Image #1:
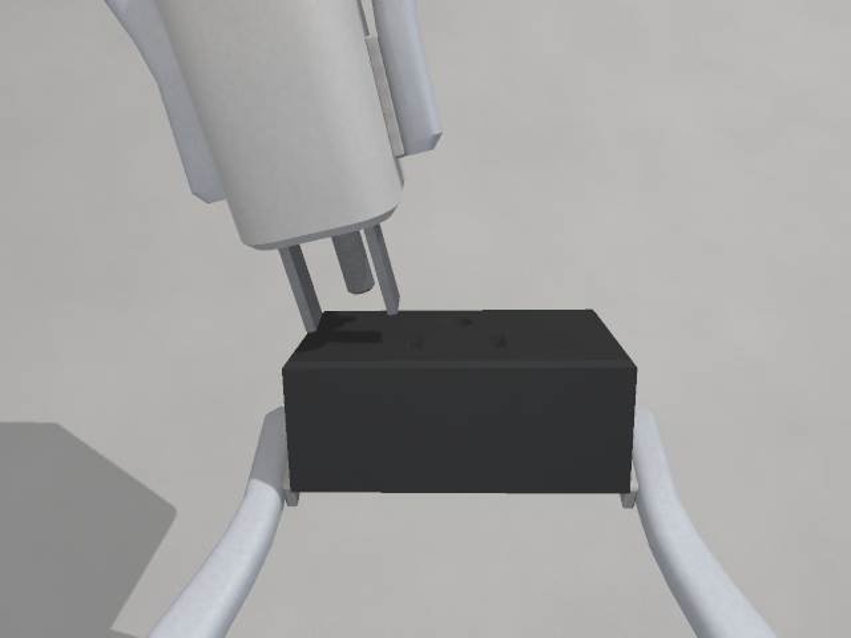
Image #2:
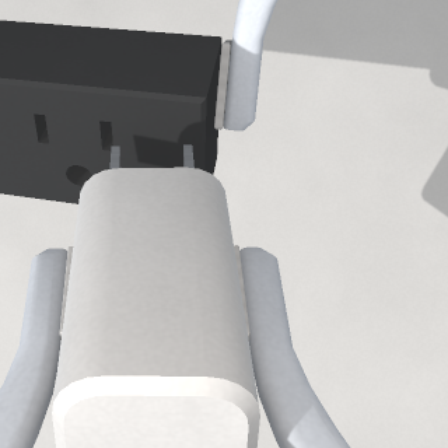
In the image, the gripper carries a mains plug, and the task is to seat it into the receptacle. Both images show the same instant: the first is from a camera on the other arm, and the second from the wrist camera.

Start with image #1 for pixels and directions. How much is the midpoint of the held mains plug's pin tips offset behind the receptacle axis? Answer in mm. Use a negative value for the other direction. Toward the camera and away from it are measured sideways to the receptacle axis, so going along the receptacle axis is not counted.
2.1
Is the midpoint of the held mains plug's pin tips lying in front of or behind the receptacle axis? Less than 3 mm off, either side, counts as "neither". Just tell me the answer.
neither
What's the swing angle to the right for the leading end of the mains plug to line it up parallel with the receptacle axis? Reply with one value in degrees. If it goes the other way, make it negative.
-13
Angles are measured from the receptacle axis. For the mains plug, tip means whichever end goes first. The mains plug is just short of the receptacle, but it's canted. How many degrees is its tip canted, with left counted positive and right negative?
-13°
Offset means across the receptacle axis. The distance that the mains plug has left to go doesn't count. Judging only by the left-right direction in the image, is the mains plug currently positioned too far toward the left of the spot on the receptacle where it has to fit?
Yes
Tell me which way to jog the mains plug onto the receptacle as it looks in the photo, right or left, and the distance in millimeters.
Right, 15.6 millimeters
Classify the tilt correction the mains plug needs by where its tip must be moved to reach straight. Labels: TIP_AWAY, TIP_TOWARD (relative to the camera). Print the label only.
TIP_TOWARD
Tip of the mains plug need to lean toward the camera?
Yes
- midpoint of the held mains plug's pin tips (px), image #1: (358, 303)
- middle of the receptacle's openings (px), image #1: (456, 331)
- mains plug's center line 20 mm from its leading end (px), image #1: (321, 183)
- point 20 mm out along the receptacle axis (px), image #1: (455, 205)
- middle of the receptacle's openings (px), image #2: (76, 153)
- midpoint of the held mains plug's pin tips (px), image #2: (152, 183)
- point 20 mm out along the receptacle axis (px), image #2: (44, 228)
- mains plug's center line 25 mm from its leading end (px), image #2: (153, 273)
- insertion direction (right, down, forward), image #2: [0.26, -0.66, 0.71]
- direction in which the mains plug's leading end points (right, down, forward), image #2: [0.05, -0.54, 0.84]
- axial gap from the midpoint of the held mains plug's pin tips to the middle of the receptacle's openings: 4.5 mm
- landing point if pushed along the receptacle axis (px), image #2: (157, 166)
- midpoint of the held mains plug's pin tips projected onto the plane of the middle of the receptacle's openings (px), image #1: (359, 330)
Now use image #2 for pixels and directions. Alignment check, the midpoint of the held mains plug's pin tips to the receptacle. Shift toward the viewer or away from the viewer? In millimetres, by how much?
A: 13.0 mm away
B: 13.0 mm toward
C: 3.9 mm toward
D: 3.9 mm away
D
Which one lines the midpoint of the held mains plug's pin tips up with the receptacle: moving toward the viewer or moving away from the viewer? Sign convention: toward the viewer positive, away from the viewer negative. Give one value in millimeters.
-3.9
